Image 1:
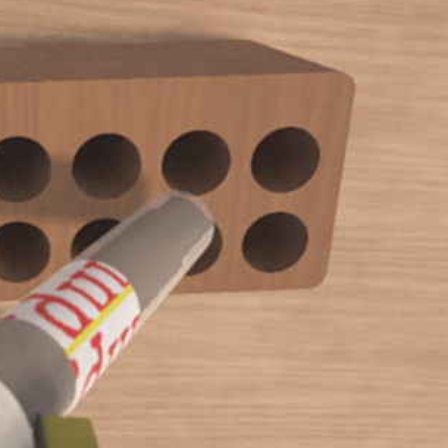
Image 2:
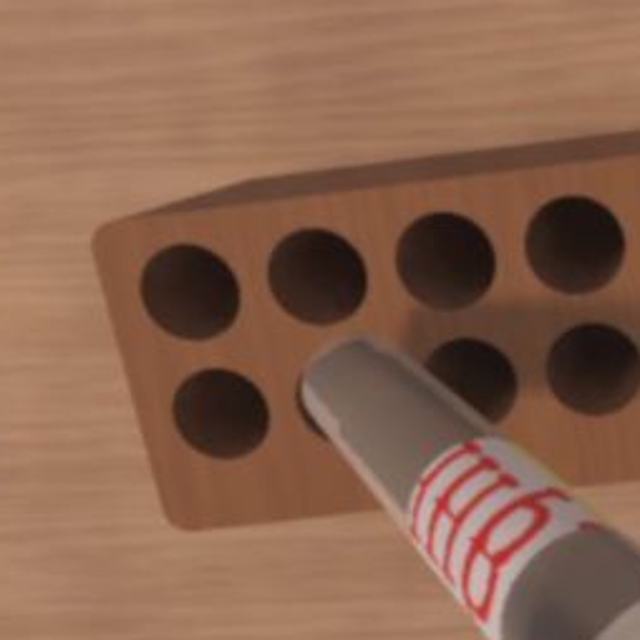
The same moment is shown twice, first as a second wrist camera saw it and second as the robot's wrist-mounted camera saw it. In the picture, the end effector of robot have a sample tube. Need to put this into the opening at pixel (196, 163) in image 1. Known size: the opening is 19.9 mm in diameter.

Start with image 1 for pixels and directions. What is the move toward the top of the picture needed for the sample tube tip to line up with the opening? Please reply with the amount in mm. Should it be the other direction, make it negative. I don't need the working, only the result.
10

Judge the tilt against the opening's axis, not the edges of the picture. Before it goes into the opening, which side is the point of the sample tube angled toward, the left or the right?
It's angled toward the right.

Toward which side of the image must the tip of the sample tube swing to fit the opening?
Left

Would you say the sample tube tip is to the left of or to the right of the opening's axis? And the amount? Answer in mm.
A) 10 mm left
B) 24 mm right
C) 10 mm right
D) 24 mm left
A

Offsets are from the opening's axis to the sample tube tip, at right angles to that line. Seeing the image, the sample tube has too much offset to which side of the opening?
The left

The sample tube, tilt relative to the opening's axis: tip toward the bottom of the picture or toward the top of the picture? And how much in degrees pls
down, 3.6 degrees
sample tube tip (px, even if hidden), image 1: (178, 223)
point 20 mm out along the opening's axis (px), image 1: (221, 186)
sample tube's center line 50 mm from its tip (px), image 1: (111, 287)
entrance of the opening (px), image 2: (344, 399)
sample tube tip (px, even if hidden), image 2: (354, 380)
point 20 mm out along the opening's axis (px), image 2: (309, 435)
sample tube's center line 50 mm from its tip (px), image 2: (450, 477)
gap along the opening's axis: 21 mm
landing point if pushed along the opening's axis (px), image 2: (387, 347)
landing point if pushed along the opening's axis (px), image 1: (156, 197)
